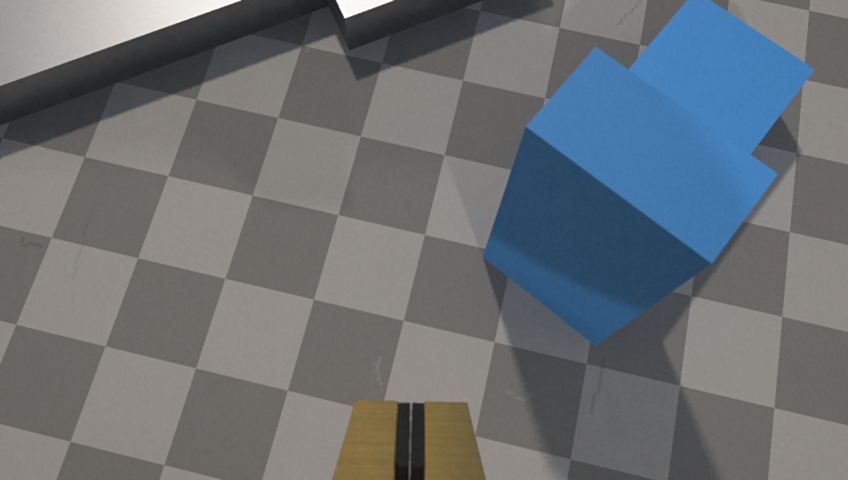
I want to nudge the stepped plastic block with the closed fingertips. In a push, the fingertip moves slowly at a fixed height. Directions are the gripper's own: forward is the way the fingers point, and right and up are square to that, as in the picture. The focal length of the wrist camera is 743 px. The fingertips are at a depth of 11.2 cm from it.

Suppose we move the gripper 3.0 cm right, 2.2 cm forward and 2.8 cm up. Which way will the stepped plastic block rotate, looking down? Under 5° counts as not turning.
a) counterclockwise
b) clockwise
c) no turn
c
